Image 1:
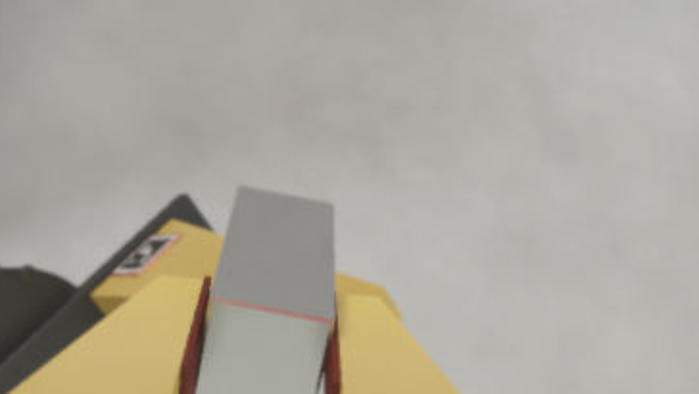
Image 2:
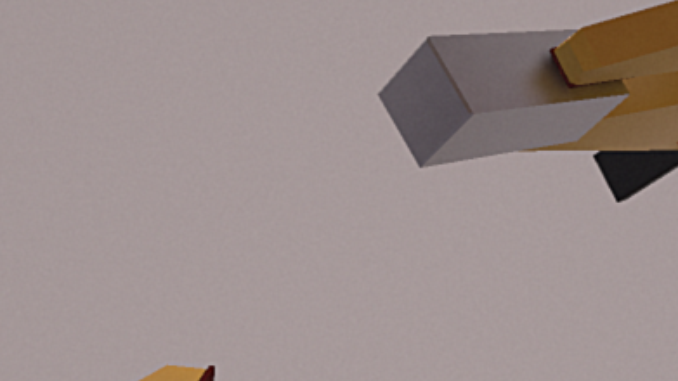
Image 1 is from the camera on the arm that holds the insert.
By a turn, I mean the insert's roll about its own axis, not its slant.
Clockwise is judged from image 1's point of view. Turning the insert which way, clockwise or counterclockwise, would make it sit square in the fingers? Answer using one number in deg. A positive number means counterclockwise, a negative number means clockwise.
5
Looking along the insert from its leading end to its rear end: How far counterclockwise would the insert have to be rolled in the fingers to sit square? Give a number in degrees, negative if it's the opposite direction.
-5
